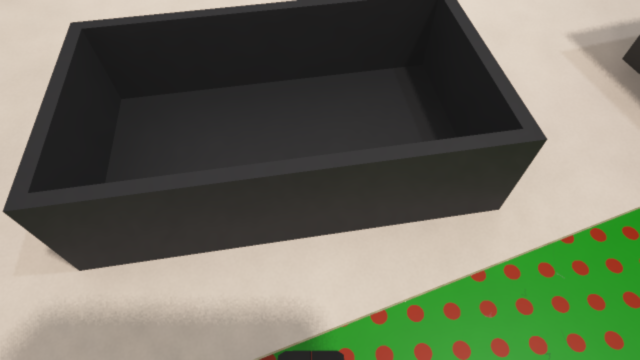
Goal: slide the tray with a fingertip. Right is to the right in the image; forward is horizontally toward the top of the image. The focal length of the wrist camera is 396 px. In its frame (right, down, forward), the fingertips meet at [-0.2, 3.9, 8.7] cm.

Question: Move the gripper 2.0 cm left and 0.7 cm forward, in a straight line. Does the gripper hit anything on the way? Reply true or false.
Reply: false

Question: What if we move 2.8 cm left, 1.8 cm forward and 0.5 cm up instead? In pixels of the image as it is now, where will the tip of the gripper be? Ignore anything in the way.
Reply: [193, 272]

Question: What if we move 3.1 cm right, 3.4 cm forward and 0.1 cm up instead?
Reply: [429, 216]

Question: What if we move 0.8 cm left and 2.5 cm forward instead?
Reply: [280, 251]
